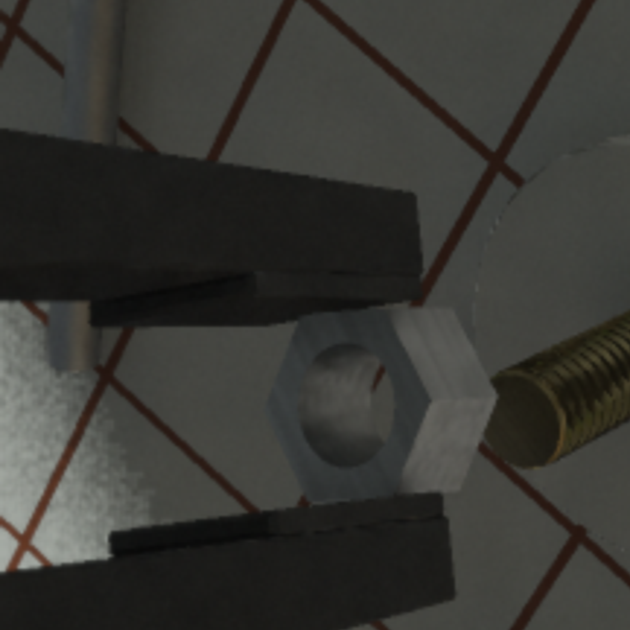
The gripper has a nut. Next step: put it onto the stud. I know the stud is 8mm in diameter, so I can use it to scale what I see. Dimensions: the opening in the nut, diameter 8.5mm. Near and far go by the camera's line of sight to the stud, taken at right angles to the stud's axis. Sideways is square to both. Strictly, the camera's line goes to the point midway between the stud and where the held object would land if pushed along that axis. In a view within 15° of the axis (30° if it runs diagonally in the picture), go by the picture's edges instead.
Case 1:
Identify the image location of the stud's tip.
[518, 421]
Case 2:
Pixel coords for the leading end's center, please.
[417, 401]
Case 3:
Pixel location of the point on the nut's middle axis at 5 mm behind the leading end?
[365, 404]
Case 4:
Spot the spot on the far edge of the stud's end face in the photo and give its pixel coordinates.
[482, 438]
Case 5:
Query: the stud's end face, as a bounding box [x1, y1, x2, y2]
[475, 371, 562, 470]
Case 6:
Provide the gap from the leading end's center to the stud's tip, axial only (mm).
6.3 mm
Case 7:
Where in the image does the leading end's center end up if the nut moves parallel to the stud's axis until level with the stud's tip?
[474, 374]
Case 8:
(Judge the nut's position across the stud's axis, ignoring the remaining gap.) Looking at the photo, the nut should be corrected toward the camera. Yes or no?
Yes
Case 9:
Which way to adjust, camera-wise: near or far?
Near.
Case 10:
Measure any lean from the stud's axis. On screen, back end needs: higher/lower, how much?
Lower, 15°
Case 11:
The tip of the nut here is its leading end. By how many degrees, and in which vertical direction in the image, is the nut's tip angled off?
15° down
